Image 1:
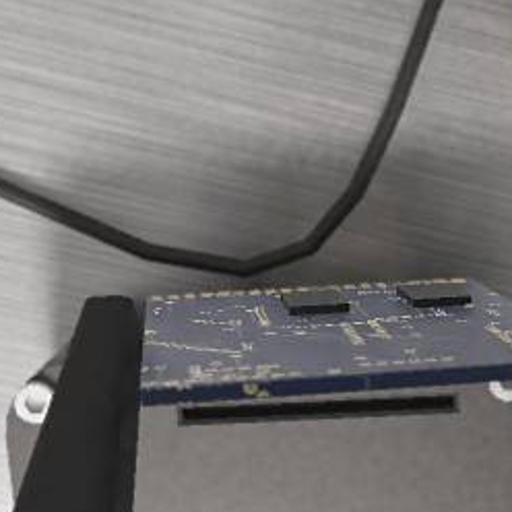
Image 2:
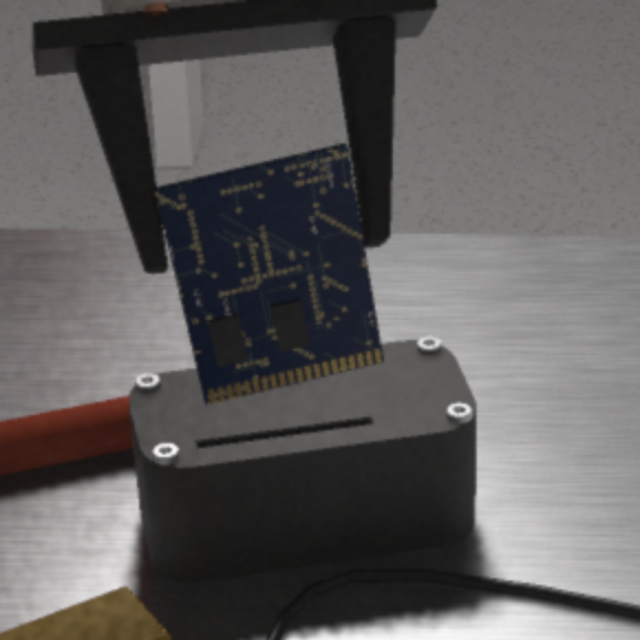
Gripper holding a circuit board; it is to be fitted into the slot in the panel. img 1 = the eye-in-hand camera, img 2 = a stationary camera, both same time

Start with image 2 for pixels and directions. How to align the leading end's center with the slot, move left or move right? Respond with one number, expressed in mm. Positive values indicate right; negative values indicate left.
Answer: -2.8
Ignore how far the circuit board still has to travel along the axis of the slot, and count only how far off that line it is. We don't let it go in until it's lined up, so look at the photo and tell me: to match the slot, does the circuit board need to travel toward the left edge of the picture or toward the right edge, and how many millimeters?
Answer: Toward the left edge, 2.8 mm
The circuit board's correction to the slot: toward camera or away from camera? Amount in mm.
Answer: Away from camera, 22.1 mm.
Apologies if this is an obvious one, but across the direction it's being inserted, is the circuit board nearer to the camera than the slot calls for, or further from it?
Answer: nearer
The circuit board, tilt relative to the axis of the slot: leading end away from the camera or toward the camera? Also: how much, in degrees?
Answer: away, 2 deg
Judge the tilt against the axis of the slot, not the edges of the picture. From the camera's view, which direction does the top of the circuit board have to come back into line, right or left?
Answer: Right
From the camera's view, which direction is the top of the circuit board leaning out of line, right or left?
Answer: Left
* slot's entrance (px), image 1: x=318, y=408
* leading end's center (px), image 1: x=311, y=293
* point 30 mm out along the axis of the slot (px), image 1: x=315, y=464
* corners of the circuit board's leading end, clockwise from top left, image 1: x=148, y=296, x=468, y=277, x=468, y=290, x=149, y=309
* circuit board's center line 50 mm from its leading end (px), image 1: x=370, y=368
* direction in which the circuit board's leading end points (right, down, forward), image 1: [-0.17, -0.23, 0.96]
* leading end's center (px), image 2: x=294, y=382
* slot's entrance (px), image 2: x=285, y=432
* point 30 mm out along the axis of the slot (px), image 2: x=279, y=325
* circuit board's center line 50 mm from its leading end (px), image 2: x=255, y=190
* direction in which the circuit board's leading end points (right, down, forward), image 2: [0.13, 0.77, 0.63]
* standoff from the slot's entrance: 28.6 mm
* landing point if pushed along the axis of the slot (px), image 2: x=299, y=486
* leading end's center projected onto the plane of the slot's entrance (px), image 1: x=315, y=262
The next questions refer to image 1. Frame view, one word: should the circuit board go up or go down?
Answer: down
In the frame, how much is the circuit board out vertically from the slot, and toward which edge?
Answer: 22.3 mm, toward the top edge
